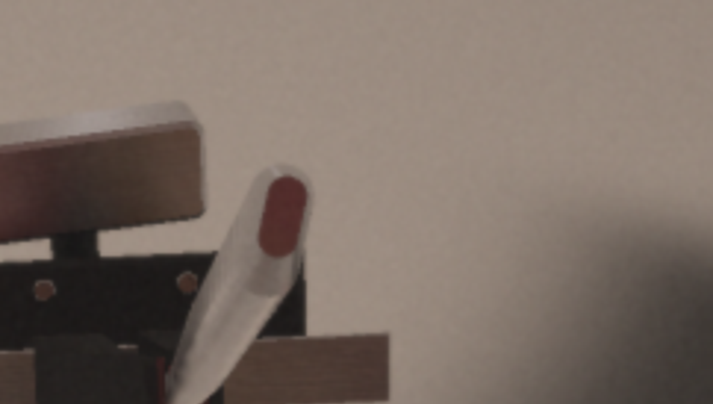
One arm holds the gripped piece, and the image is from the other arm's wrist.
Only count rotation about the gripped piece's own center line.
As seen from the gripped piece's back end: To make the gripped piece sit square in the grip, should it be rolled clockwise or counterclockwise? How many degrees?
16° clockwise

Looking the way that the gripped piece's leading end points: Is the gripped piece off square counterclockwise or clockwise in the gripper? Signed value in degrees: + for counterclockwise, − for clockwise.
16

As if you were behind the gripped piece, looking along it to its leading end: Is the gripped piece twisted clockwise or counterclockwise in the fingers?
Counterclockwise

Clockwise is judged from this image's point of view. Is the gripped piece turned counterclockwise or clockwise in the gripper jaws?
Clockwise
